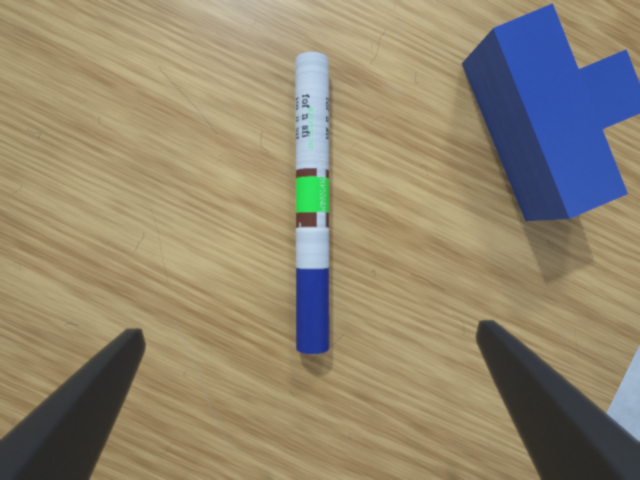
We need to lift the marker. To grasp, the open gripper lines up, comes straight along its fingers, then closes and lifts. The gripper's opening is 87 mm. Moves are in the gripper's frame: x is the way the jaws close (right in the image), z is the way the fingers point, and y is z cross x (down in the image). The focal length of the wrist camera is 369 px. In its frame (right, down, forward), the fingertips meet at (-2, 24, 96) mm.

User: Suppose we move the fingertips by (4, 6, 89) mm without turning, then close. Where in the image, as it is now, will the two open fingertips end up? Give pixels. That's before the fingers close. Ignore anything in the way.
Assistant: (228, 221) and (407, 218)

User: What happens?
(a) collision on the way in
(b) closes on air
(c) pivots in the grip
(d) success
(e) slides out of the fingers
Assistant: d
